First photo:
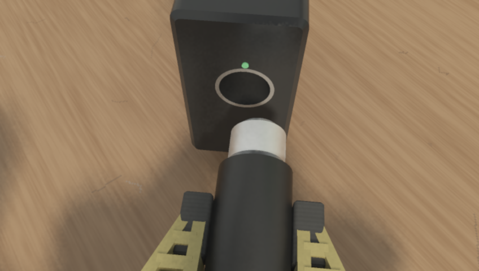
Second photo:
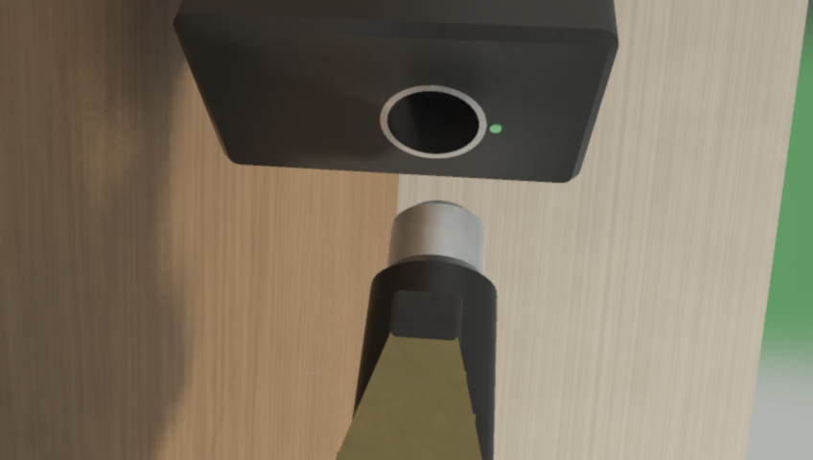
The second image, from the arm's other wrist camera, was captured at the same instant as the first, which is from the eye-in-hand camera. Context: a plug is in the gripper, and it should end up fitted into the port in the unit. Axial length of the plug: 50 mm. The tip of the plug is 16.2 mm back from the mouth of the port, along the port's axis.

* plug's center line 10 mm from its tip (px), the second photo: [435, 270]
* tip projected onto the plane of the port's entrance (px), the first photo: [262, 85]
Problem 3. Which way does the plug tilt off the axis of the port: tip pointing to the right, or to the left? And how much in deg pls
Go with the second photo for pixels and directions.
0.0 degrees
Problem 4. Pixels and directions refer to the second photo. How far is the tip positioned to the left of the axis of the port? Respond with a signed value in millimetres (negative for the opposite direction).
-2.6
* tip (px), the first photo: [258, 129]
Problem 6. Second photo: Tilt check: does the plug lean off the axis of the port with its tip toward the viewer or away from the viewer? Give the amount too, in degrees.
0.0 degrees
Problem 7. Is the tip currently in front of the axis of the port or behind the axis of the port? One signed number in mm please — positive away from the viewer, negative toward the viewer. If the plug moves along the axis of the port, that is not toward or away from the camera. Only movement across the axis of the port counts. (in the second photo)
+5.4
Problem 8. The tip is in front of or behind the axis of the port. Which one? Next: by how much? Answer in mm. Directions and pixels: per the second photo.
behind, 5.4 mm
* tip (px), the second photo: [439, 219]
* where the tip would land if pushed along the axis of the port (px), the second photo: [445, 145]
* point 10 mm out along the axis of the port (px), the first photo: [241, 114]
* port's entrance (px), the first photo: [244, 89]
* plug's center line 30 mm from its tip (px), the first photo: [250, 230]
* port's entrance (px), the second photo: [433, 124]
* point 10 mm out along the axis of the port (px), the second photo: [428, 168]
